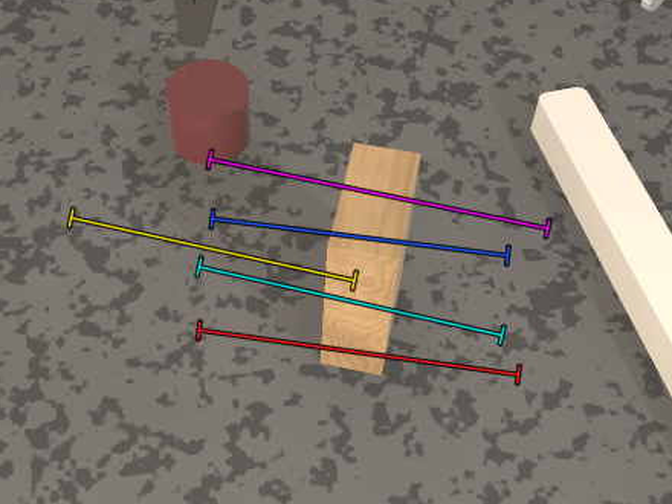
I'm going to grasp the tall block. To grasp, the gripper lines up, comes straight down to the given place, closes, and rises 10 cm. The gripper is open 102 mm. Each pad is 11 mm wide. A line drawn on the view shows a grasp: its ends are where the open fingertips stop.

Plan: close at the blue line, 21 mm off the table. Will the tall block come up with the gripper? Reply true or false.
true
